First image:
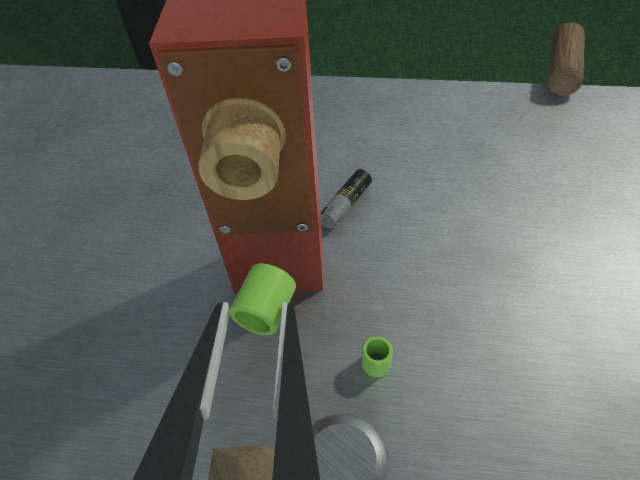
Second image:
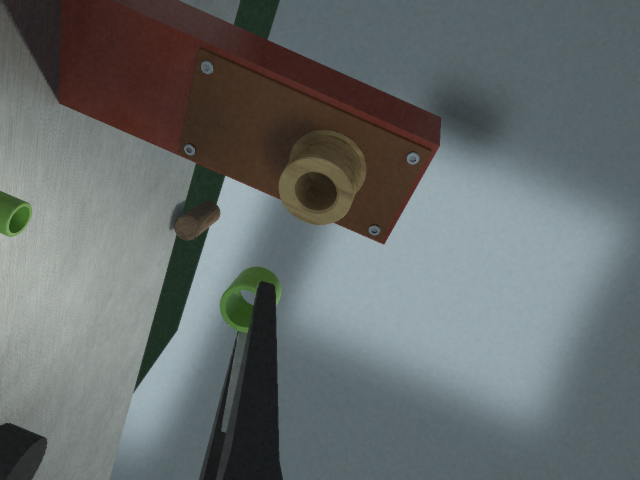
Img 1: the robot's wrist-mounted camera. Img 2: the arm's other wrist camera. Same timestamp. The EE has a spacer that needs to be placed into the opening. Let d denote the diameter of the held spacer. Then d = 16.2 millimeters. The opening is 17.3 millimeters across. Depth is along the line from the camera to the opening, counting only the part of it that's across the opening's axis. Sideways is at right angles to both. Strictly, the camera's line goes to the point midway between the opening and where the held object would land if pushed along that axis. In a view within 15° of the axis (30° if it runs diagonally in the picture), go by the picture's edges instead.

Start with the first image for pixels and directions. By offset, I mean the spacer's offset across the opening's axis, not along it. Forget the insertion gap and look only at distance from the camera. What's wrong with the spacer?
Too far from the camera.

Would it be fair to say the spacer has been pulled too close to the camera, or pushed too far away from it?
pushed

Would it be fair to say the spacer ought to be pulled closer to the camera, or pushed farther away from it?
pulled

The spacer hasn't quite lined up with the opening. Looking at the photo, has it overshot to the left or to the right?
It has overshot to the right.

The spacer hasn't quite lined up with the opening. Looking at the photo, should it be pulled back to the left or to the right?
It should be pulled back to the left.

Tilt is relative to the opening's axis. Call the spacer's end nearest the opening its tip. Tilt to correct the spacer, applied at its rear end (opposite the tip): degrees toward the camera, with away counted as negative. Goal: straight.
6°

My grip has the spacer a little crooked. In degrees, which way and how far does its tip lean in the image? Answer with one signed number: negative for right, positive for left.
-19°
